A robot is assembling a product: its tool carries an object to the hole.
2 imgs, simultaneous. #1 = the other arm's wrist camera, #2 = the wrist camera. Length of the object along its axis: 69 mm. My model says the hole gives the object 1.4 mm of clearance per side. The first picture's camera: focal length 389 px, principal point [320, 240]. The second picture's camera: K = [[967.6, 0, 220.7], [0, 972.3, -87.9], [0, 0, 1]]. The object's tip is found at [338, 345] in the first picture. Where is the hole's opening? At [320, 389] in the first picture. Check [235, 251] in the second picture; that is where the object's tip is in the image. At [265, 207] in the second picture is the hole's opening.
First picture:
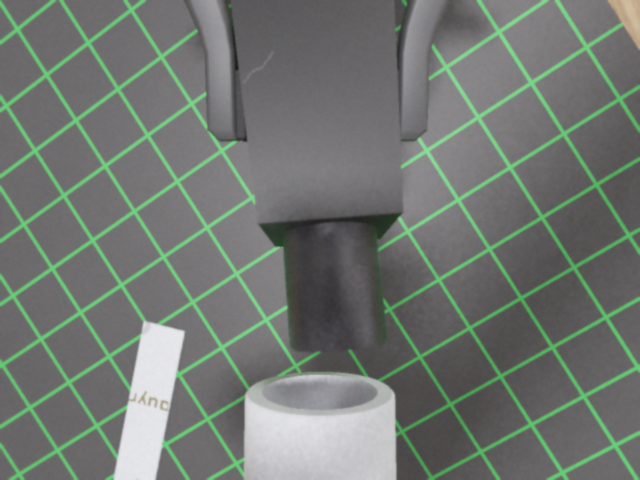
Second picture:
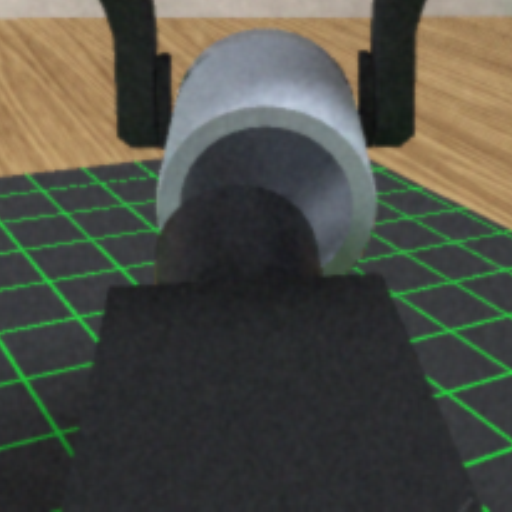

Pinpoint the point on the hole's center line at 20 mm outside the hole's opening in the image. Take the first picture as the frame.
[320, 291]
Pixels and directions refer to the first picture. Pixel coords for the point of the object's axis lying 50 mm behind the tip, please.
[320, 124]
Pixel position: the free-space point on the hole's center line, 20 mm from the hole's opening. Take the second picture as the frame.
[266, 295]
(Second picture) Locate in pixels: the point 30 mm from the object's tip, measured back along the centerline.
[252, 444]
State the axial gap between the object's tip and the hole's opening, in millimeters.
8.7 mm
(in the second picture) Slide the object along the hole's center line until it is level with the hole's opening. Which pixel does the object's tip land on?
[237, 216]
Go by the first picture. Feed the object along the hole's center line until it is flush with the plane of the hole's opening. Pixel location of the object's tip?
[338, 388]
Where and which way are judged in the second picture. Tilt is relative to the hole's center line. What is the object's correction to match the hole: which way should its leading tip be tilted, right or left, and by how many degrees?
Right, 5 degrees
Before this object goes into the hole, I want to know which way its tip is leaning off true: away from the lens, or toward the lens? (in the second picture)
Toward the lens
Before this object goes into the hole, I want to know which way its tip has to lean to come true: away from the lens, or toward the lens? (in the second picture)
Away from the lens
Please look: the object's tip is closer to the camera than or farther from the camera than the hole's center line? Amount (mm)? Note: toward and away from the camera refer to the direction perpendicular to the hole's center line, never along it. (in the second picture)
farther, 1.4 mm
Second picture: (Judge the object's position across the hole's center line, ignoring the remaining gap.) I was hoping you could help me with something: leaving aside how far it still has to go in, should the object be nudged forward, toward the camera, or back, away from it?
forward
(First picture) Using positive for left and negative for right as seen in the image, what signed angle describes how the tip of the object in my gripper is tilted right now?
-5°
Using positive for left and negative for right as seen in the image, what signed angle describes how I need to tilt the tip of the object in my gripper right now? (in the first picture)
5°
